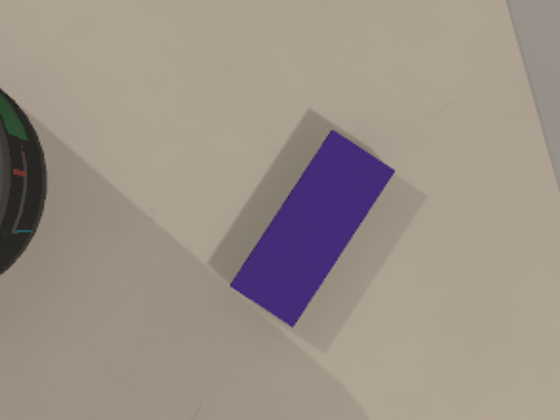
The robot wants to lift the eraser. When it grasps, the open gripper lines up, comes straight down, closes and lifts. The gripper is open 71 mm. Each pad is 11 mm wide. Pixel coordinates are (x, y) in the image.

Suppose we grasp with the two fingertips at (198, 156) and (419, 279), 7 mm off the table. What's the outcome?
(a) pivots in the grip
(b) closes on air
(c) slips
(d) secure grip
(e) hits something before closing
d
